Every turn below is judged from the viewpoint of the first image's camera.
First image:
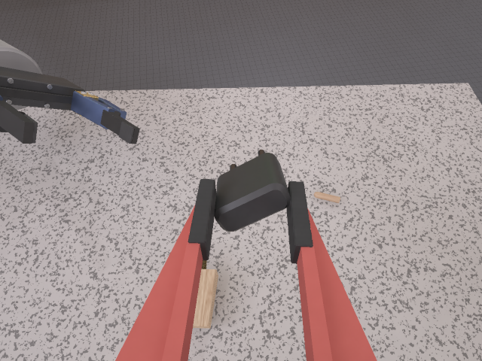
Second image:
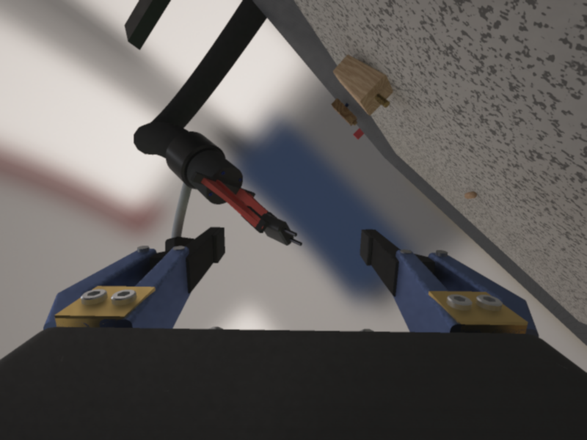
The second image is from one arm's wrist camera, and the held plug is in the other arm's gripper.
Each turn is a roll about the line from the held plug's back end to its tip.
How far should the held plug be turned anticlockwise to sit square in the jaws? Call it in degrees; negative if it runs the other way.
-29.3

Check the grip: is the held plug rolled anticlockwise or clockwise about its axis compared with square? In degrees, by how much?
Anticlockwise, 29.3 degrees
